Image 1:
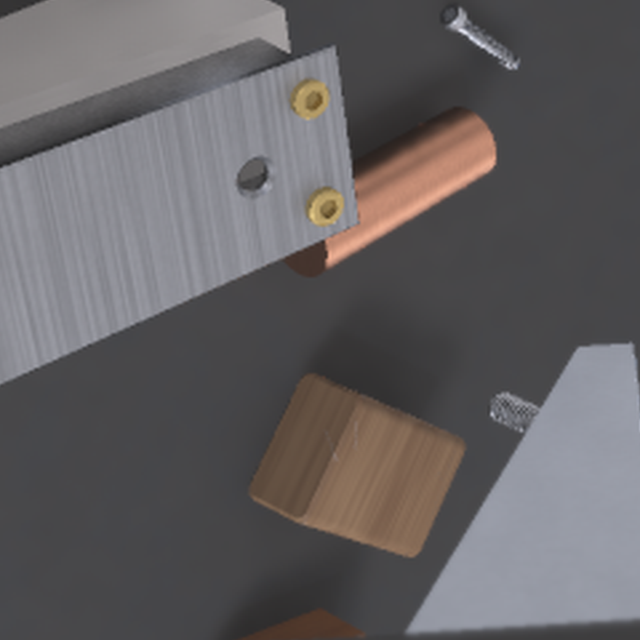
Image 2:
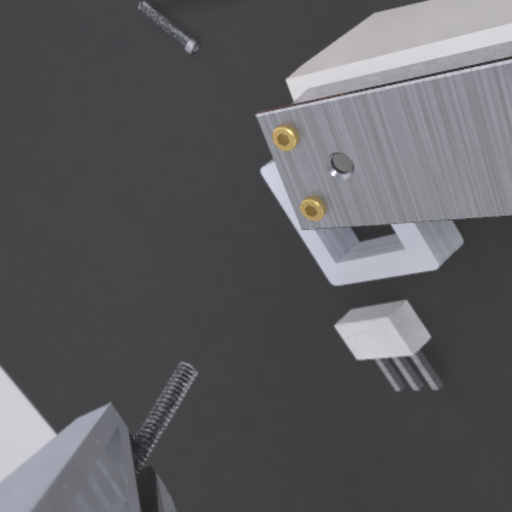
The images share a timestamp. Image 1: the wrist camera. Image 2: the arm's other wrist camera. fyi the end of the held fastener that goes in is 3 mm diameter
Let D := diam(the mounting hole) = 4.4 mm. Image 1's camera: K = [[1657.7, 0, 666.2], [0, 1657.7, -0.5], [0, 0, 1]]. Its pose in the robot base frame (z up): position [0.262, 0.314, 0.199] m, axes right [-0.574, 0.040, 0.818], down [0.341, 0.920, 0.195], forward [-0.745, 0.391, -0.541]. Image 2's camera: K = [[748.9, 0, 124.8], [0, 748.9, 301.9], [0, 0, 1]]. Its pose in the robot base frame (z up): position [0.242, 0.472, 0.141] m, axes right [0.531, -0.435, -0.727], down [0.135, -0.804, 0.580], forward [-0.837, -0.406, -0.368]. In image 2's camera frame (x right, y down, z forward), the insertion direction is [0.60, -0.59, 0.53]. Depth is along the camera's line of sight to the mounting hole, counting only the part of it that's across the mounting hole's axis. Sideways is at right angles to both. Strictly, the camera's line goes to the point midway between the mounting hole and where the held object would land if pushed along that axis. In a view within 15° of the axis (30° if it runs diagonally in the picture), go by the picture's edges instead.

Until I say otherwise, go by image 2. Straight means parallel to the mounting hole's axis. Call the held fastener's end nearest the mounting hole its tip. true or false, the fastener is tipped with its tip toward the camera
true

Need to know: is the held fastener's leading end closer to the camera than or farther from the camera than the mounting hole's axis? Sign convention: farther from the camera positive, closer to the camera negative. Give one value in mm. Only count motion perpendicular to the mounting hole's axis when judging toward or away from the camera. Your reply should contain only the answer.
-6.3

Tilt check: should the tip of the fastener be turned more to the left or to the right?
right
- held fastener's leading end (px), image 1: [500, 406]
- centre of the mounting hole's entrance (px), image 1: [256, 177]
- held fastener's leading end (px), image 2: [188, 368]
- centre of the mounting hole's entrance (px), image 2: [339, 165]
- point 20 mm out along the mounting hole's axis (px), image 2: [288, 222]
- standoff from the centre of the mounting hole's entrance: 60.3 mm
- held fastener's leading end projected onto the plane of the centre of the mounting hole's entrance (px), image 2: [372, 157]
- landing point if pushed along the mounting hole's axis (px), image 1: [207, 203]

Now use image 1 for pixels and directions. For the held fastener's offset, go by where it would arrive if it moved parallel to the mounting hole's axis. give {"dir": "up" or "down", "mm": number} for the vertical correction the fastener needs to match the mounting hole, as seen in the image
{"dir": "up", "mm": 6.1}
